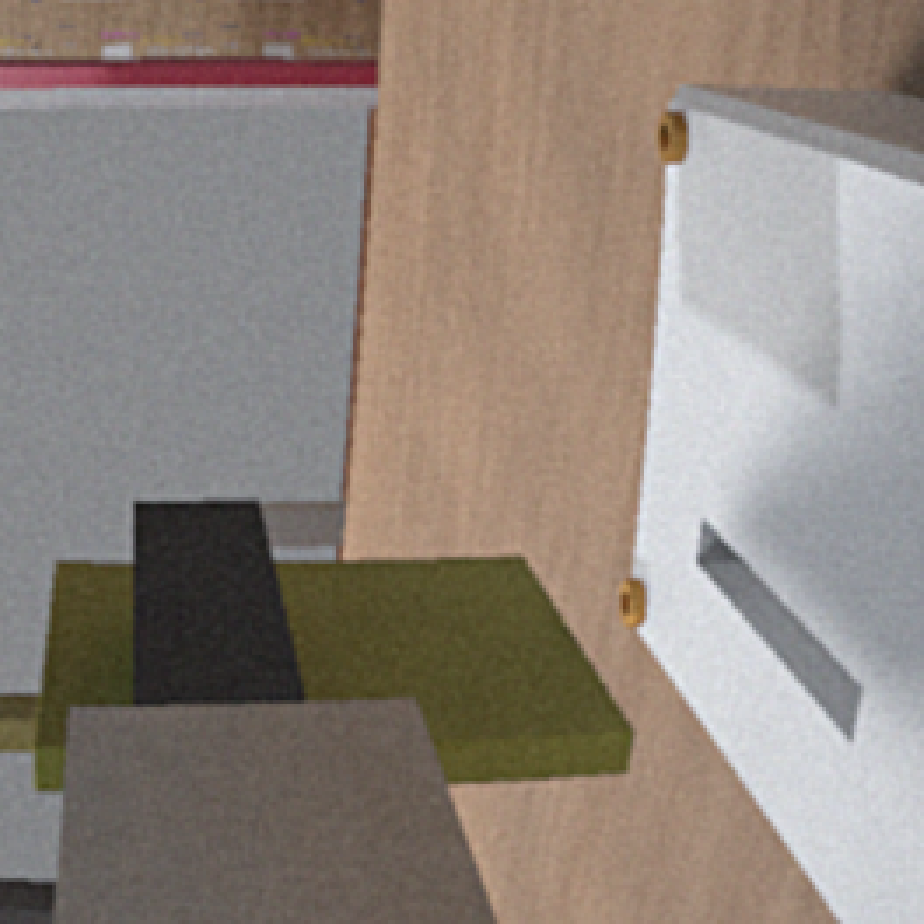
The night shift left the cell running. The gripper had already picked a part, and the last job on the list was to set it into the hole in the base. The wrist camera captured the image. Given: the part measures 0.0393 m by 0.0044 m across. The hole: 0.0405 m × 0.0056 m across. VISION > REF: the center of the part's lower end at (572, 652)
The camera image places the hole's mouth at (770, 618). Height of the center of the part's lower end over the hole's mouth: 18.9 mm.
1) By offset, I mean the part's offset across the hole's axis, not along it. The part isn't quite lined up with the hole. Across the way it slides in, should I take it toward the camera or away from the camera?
toward

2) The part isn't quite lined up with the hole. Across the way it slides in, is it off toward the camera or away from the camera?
away

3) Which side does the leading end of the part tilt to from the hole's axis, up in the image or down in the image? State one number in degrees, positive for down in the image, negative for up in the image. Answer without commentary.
0
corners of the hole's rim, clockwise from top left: (701, 515), (863, 688), (852, 744), (696, 562)
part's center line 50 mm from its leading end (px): (53, 663)
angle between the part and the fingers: 90°
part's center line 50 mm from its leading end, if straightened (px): (53, 667)
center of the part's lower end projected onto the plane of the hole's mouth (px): (749, 639)
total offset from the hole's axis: 5.8 mm
